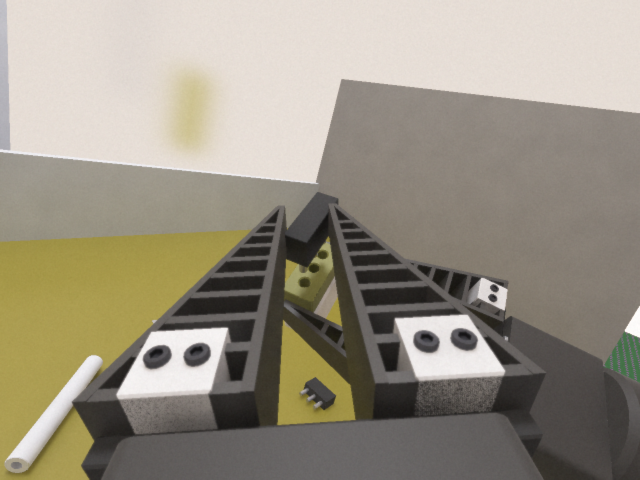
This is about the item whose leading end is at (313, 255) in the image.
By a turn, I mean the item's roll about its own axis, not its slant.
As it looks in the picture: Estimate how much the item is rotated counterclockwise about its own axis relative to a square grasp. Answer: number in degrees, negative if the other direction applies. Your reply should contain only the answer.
-30
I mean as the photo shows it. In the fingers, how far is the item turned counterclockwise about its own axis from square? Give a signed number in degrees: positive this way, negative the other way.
-30
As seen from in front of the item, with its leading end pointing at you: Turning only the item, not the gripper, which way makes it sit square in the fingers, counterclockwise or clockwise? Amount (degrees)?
30° clockwise
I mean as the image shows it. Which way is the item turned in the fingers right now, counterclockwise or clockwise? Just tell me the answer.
clockwise
